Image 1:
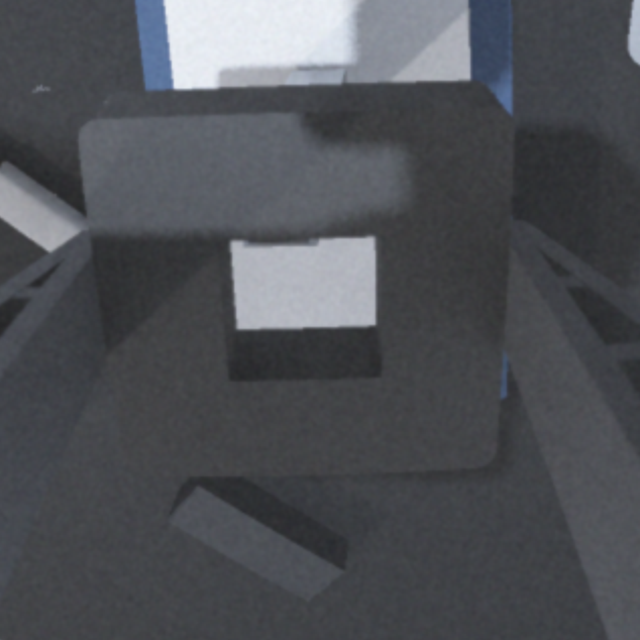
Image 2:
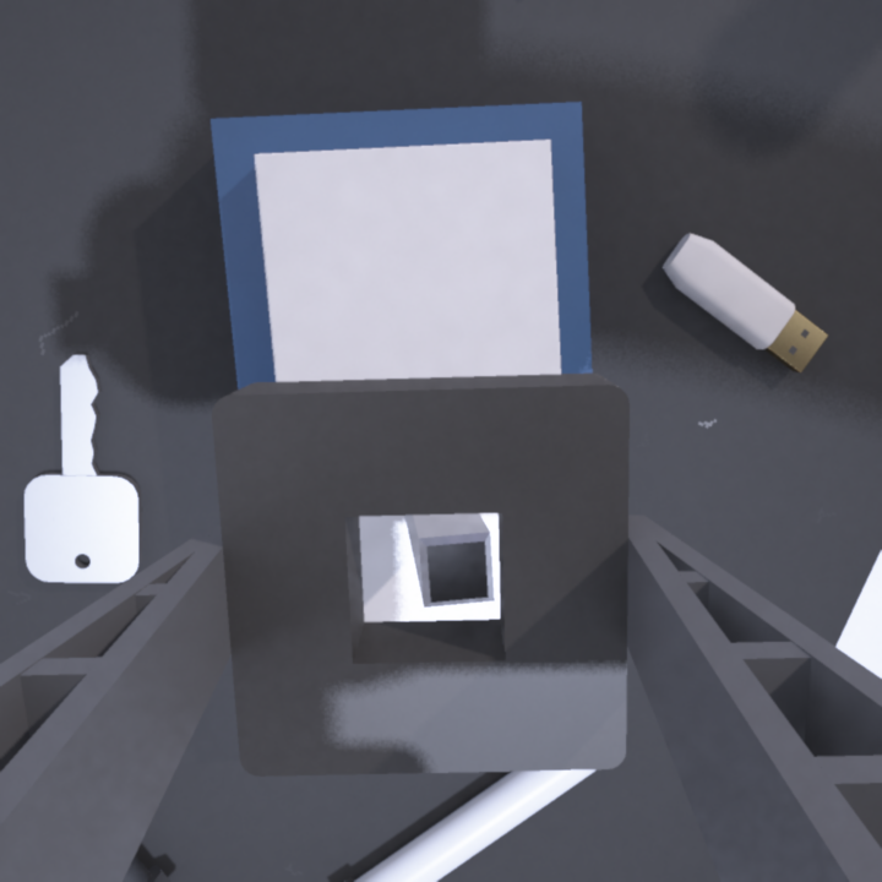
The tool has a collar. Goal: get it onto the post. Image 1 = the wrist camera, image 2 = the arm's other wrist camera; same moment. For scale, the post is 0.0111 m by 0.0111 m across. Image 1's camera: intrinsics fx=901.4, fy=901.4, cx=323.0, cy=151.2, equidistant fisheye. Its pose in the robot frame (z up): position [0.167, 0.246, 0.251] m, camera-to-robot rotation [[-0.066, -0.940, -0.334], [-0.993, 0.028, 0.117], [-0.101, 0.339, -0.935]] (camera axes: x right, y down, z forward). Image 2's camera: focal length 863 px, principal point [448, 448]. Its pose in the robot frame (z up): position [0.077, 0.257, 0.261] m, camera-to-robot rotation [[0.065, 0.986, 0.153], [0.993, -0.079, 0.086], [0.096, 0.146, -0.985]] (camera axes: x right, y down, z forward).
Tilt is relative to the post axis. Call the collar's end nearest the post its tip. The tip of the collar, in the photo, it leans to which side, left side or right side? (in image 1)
left
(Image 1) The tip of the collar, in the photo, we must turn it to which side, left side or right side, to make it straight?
right
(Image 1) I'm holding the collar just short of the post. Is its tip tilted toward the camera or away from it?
Away from the camera.
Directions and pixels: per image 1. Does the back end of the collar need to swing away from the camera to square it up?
Yes
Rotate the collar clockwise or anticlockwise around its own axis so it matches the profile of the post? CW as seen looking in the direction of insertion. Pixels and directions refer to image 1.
anticlockwise
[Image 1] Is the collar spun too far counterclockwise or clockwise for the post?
Clockwise
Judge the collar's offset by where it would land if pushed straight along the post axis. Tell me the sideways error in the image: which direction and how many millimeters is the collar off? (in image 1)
Right, 6 mm
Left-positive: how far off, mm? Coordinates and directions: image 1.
-6 mm
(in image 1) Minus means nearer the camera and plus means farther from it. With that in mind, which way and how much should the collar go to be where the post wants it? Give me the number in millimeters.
-3 mm
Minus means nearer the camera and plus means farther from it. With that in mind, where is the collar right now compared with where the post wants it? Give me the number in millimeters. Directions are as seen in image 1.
+3 mm
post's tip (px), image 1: [276, 215]
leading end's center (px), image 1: [303, 264]
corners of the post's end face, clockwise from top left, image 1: [242, 187], [304, 185], [309, 242], [248, 243]
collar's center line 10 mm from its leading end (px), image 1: [302, 297]
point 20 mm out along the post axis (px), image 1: [252, 280]
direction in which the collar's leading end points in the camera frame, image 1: [-0.01, -0.30, 0.95]
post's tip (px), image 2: [457, 572]
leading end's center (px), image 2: [429, 555]
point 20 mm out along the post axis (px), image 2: [474, 616]
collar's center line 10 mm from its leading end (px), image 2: [427, 578]
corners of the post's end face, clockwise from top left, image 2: [426, 546], [485, 541], [488, 597], [430, 602]
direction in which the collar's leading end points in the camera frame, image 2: [0.01, -0.19, 0.98]
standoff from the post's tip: 6 mm
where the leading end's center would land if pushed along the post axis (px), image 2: [426, 543]
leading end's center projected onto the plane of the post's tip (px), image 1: [309, 245]
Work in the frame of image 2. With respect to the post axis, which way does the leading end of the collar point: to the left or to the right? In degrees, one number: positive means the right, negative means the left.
7
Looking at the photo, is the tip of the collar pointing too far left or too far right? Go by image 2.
It's pointing too far right.
